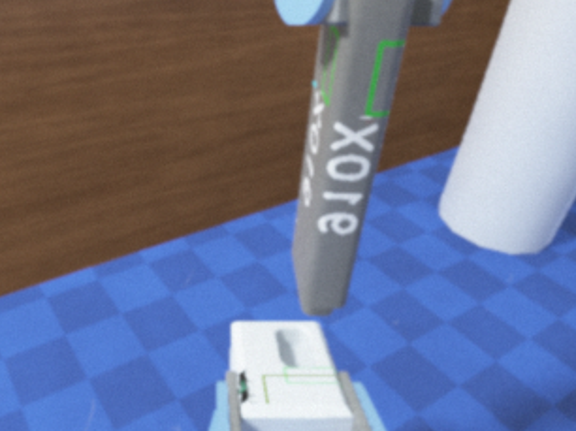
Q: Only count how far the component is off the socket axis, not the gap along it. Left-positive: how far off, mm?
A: -3.1 mm

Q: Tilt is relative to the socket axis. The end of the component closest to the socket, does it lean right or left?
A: It leans left.

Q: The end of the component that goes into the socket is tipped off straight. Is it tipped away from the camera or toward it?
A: away

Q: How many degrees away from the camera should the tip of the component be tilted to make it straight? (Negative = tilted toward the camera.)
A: -12°

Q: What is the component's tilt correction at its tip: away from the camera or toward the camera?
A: The tip needs 12° toward the camera.

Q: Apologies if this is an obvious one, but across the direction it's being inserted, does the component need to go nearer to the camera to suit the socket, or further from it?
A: nearer
